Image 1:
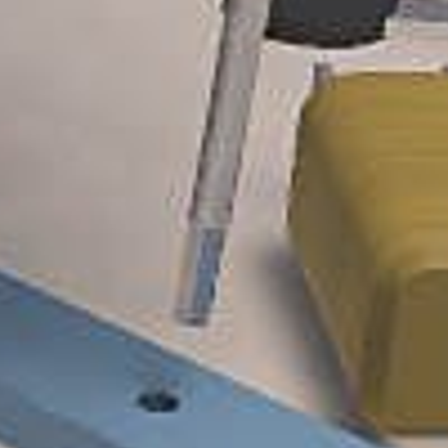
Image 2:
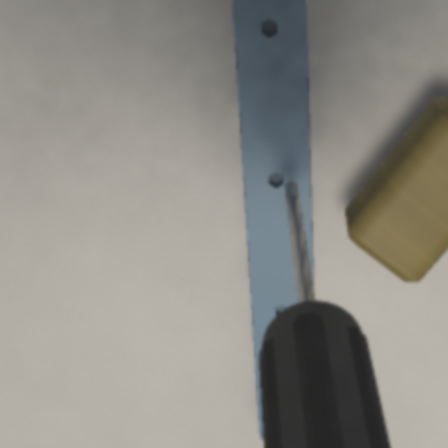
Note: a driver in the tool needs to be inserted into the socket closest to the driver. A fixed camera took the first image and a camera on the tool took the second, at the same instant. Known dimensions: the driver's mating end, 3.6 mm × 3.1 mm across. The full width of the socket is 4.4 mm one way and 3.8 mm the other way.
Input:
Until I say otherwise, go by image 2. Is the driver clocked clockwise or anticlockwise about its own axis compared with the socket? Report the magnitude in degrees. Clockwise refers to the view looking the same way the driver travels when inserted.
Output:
Unclear from this view: probably between 20° clockwise and 13° anticlockwise. I'd look again from closer, or from another side.

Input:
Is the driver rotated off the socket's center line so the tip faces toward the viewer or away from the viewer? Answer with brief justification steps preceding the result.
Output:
Tip at (291, 187)
50 mm back along its center line: (303, 273)
If it were straight, that would be at (293, 262)
The difference has a component of 11.6 px away from the viewer
At about 4.48 px/mm, that's 11.6 / 4.48 = 2.6 mm
Its rear end leans asin(2.6 / 50) = 3° that way, so its tip points toward the viewer
Final answer: Toward

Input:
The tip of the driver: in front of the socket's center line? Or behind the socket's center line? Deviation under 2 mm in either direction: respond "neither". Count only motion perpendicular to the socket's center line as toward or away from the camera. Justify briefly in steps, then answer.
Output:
Image 2: tip at (291, 187), socket at (276, 180)
Image 1: tip at (191, 319), socket at (158, 402)
Let g be the gap along the axis, d the offset away from image 2's camera, and s the offset to the right in image 2
s ≈ 3.7 mm
In image 2 it looks 1.7 mm out along the axis: 0.3 g + 0.95 d - 0.02 s = 1.7
In image 1 it looks 7.6 mm out along the axis: 0.89 g - 0.29 d + 0.35 s = 7.6
Solving: g = 7.0 mm, d = -0.3 mm
Final answer: neither

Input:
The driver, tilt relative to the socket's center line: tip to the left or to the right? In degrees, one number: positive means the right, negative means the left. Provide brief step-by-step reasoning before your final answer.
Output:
Tip at (291, 187)
50 mm back along its center line: (303, 273)
If it were straight, that would be at (293, 262)
The difference has a component of 9.2 px to the right
At about 4.7 px/mm, that's 9.2 / 4.7 = 2.0 mm
Its rear end leans asin(2.0 / 50) = 2° that way, so its tip points to the left
Final answer: -2
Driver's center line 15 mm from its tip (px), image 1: (218, 167)
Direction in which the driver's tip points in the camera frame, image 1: [-0.09, 0.86, 0.51]
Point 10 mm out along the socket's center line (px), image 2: (276, 192)
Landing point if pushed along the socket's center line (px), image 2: (290, 178)
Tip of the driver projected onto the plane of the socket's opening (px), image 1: (183, 389)
